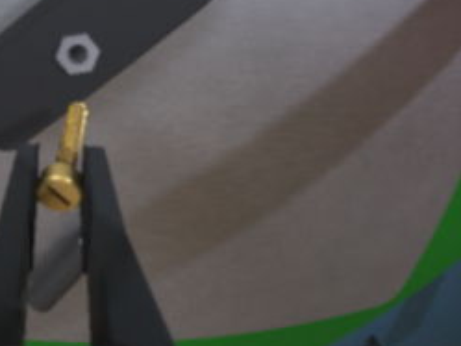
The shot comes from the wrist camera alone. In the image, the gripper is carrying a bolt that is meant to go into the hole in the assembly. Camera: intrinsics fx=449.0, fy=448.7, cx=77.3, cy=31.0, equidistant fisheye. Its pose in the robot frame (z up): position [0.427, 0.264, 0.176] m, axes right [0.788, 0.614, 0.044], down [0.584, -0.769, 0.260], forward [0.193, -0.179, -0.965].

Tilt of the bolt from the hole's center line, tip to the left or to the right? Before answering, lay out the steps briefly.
Tip at (77, 110)
30 mm back along its center line: (66, 163)
If it were straight, that would be at (82, 157)
The difference has a component of 17.5 px to the left
At about 3.77 px/mm, that's 17.5 / 3.77 = 4.6 mm
Its tail end leans asin(4.6 / 30) = 9° that way, so its tip points to the right
Final answer: Right
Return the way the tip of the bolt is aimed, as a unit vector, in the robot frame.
[0.08, 0.14, -0.99]
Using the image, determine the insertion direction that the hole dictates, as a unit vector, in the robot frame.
[0.00, 0.00, -1.00]
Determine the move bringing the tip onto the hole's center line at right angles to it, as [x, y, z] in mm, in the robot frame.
[-9.5, 12.8, 0.0]
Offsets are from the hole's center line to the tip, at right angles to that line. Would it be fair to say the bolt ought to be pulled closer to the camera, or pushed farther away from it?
pulled
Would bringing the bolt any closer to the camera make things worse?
No
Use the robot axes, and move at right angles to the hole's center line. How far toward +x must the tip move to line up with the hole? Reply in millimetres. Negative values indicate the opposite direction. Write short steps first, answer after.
Move to the right ≈ 2.2 mm, along [0.72, 0.70, 0.00]
Move further from the camera ≈ -15.8 mm, along [0.70, -0.72, 0.00]
x: 2.2 × 0.72 + -15.8 × 0.7 = -9.5 mm
Final answer: -9.5
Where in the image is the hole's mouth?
(77, 54)
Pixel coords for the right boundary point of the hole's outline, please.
(88, 53)
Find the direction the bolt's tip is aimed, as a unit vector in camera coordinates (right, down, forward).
[0.11, -0.32, 0.94]
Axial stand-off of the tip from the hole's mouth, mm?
9.5 mm
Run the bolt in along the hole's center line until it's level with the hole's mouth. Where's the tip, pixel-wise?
(76, 98)
